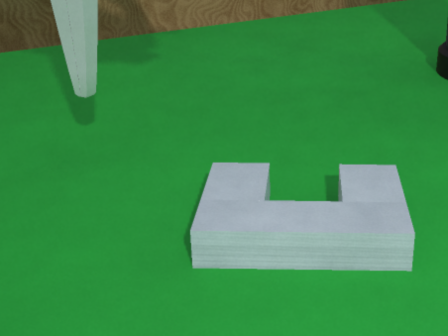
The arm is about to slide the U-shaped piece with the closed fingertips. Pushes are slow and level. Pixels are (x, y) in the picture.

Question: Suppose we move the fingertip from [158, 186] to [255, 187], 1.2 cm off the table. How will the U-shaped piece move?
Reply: It slides, and turns clockwise by about 15° (seen from above).
